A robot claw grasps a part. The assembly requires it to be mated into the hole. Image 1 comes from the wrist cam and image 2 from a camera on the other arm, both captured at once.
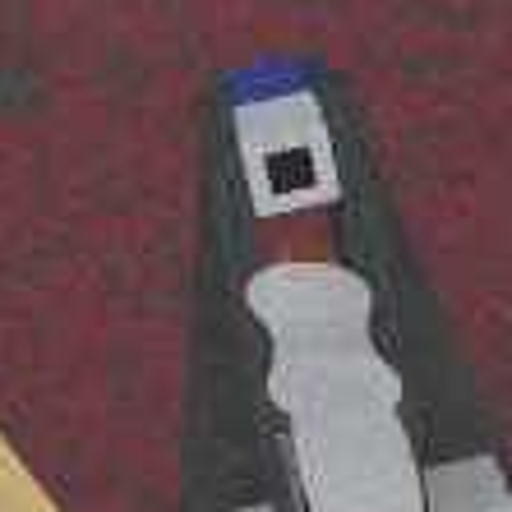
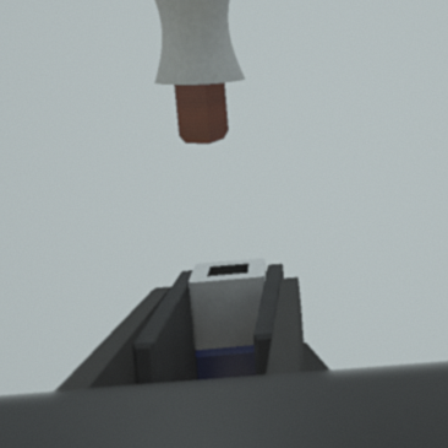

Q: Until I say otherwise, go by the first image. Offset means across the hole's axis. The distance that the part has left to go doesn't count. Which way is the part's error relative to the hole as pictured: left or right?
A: Left

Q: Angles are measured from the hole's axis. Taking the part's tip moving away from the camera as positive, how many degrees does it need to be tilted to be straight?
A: 4.7°

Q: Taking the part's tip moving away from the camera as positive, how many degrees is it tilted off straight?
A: -4.7°

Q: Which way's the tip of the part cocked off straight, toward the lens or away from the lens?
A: Toward

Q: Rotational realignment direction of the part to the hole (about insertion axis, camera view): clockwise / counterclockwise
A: counterclockwise

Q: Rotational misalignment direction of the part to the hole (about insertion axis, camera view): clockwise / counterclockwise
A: clockwise
